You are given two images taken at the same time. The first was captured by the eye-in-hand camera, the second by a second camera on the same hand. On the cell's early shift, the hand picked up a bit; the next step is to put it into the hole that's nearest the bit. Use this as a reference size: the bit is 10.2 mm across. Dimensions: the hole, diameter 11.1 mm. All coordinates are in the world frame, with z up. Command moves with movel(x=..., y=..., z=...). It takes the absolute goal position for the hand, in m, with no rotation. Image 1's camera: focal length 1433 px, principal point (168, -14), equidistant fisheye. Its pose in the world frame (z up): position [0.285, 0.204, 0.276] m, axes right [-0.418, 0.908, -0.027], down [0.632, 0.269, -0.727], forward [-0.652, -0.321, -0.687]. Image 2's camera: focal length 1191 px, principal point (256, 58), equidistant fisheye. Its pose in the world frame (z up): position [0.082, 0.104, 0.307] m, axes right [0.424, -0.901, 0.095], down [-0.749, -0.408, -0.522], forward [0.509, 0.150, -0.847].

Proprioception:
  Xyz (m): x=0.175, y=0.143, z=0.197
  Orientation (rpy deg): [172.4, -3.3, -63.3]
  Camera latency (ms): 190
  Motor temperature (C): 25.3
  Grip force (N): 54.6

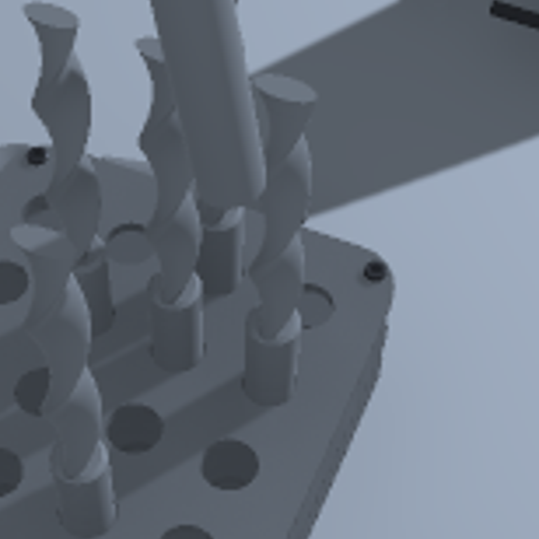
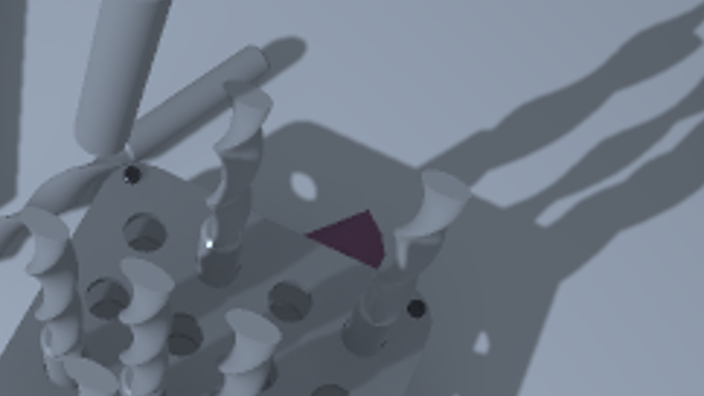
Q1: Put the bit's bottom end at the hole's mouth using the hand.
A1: movel(x=0.175, y=0.143, z=0.111)
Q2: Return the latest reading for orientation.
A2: [172.4, -3.3, -63.3]
